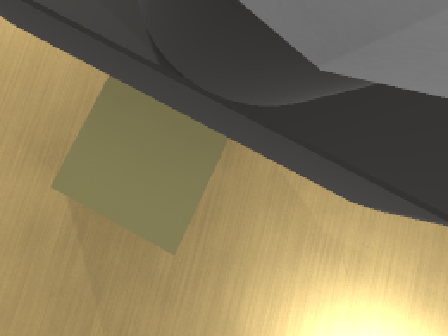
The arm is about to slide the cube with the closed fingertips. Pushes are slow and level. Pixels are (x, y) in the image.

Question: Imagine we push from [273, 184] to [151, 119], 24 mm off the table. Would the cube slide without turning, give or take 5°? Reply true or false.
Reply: false
